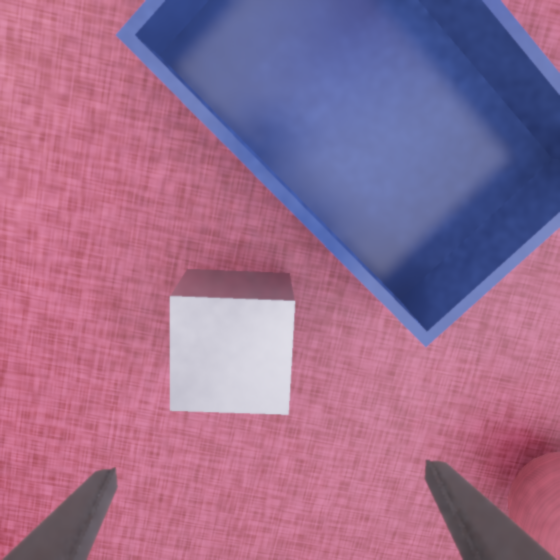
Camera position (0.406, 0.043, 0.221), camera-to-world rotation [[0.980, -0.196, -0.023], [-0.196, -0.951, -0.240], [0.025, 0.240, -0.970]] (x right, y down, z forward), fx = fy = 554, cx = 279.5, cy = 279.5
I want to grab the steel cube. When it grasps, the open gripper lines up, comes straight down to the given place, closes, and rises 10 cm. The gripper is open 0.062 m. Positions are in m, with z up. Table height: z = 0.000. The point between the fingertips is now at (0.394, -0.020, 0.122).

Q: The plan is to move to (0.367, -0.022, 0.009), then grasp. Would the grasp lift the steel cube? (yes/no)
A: no
